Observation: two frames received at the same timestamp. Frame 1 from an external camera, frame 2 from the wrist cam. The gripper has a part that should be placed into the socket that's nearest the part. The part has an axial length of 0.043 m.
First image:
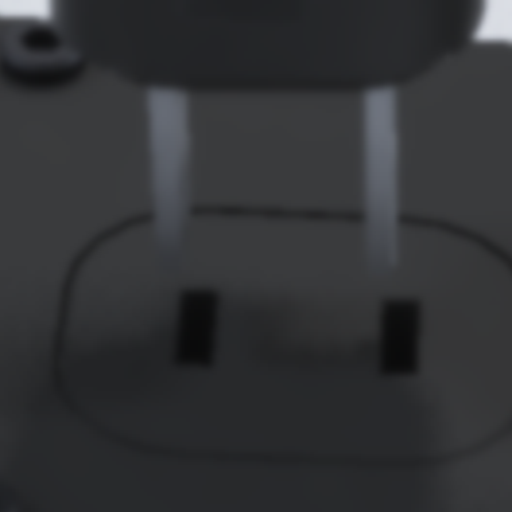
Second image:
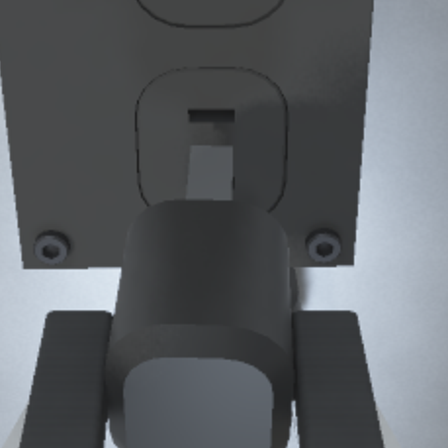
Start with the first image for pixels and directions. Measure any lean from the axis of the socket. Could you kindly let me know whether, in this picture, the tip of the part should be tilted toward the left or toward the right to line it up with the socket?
The tip should be tilted toward the left.

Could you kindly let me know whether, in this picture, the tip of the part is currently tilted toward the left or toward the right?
The tip is tilted toward the right.

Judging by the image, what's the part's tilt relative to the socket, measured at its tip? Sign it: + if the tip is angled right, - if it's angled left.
3°

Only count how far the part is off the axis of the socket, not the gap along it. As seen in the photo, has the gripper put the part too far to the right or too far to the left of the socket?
It has put it too far to the left.

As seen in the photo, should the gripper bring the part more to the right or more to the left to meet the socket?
It should bring it more to the right.

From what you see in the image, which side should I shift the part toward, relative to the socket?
The right

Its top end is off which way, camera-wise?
Away from the camera.

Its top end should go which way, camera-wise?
Toward the camera.
